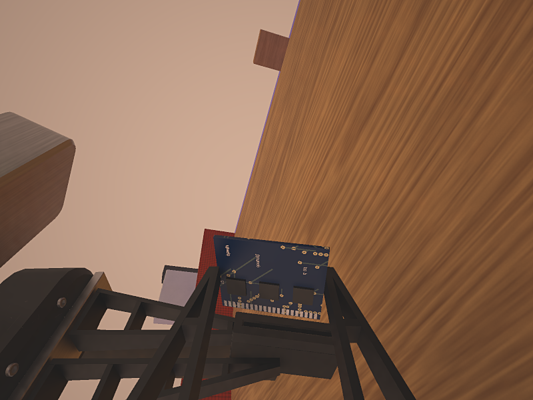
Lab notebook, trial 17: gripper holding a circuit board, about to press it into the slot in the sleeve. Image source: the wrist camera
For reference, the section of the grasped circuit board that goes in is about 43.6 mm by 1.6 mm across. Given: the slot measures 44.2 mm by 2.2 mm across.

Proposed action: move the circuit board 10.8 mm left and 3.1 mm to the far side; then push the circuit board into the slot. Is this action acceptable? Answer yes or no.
No. That move goes the wrong way. Tilt the circuit board's back end 8° right, pivoting on its leading end. Turn it 7° counterclockwise, as seen from its back end. Move the circuit board 10.8 mm right and 3.1 mm to the far side. Then guide it straight in.
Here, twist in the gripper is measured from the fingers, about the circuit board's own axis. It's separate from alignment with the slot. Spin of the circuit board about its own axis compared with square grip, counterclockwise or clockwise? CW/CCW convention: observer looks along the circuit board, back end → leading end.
Clockwise
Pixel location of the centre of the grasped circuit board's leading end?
(270, 311)
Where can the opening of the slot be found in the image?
(290, 328)
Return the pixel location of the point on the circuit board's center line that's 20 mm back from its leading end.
(270, 279)
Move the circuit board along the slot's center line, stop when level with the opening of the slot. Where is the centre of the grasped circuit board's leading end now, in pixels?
(266, 326)
